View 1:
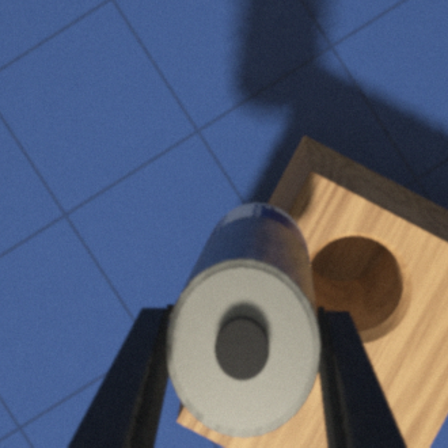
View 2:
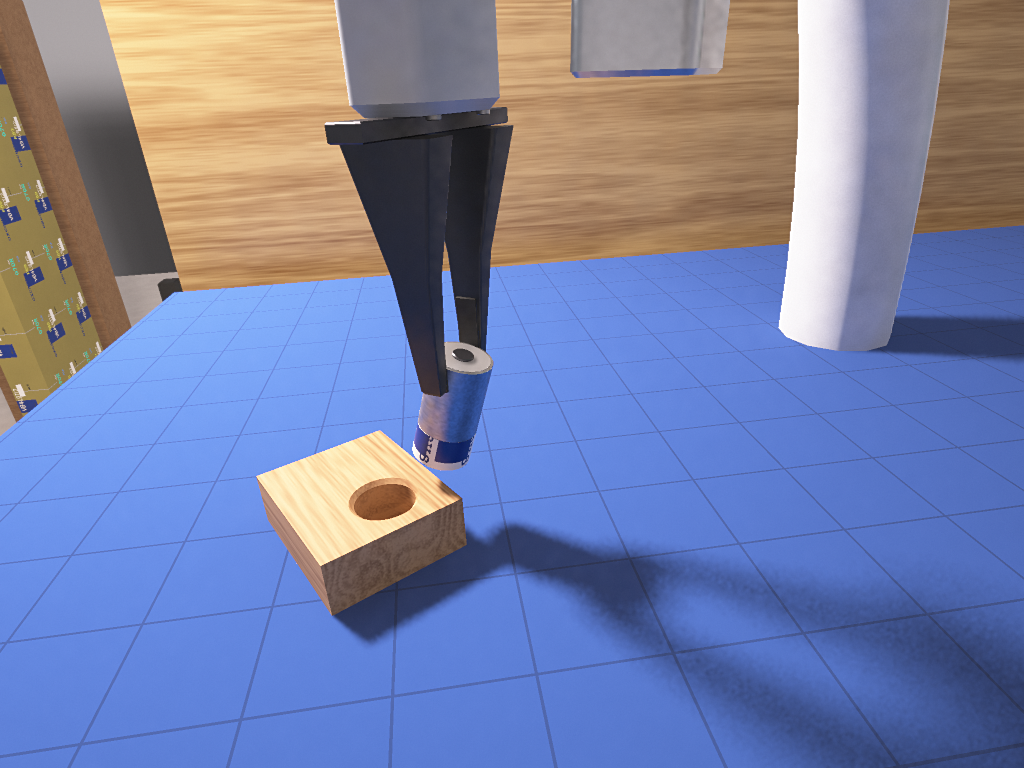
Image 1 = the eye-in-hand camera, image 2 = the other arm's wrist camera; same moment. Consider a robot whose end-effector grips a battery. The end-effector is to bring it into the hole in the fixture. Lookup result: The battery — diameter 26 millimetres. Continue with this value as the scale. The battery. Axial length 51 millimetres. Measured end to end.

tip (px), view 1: (257, 259)
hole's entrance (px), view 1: (355, 288)
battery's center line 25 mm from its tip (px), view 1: (251, 294)
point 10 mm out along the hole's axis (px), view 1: (361, 313)
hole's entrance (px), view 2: (384, 497)
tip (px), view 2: (441, 452)
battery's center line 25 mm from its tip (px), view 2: (451, 406)
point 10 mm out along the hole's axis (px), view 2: (381, 478)
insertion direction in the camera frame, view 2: [0.04, 0.90, 0.44]
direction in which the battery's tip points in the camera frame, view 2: [-0.23, 0.84, 0.50]
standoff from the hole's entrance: 10.8 mm
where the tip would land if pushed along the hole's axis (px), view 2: (443, 472)
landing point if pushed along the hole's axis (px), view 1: (257, 235)

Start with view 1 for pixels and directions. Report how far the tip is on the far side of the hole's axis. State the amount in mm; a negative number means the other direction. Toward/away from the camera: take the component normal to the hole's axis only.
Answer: -17.2

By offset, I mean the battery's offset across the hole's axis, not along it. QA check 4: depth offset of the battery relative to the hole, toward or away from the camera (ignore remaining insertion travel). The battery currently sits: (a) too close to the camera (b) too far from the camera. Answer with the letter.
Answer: a

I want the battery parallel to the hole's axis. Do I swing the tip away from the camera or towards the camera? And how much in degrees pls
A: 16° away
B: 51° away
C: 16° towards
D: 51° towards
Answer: C

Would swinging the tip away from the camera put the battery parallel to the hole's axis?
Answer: no

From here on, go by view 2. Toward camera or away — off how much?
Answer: 12.4 mm away from the camera.
